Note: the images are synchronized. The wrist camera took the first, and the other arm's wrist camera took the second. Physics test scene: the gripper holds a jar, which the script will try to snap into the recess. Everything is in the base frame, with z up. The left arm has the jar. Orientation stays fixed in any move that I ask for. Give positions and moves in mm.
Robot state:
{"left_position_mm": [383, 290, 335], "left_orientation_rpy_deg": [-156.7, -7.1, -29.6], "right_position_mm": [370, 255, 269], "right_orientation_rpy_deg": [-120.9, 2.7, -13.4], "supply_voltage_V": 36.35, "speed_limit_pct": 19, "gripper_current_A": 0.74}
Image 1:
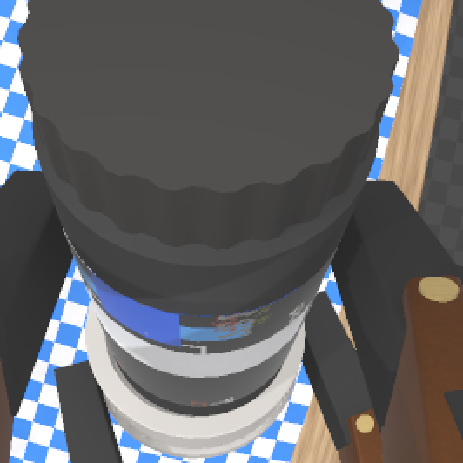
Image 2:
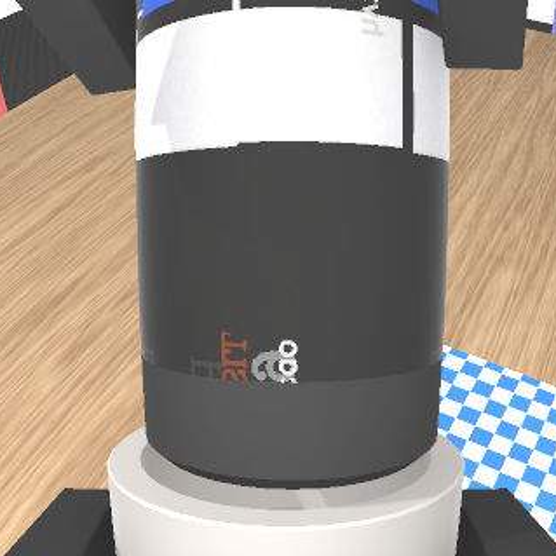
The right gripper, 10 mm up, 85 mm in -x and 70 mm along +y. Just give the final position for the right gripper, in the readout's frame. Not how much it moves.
[285, 325, 279]
